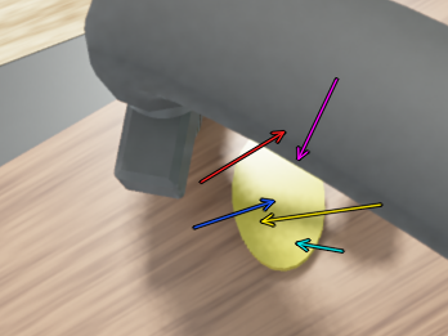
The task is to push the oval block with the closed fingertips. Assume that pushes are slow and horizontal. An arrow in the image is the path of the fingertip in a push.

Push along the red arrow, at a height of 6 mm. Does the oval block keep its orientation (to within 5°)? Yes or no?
No
